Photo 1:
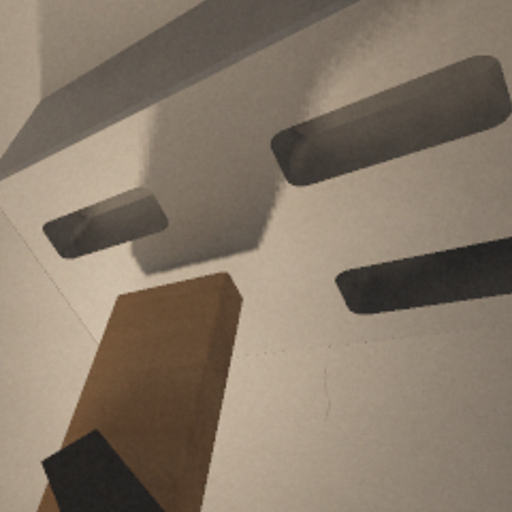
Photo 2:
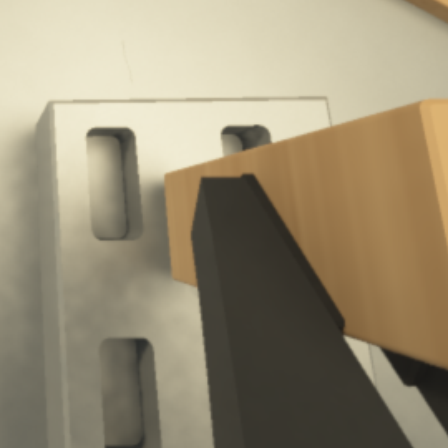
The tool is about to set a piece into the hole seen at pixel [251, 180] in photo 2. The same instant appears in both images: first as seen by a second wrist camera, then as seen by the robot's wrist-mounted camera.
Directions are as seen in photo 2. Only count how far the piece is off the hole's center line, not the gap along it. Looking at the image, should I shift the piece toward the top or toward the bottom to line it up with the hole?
Shift it toward the top of the image.

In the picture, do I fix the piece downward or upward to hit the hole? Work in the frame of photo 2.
Fix it upward in the picture.

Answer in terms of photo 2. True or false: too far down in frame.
True

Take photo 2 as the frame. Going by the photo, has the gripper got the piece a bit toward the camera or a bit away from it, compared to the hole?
A bit toward the camera, 16.1 mm.
